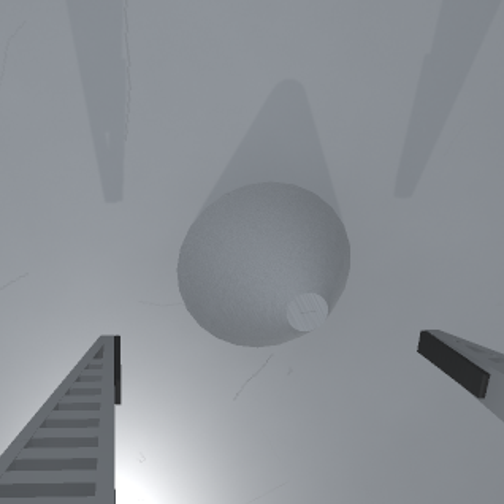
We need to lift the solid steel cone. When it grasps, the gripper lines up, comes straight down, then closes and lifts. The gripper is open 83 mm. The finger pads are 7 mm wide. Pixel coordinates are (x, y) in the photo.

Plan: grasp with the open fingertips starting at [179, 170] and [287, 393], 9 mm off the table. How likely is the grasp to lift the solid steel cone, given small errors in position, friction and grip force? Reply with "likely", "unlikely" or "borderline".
unlikely
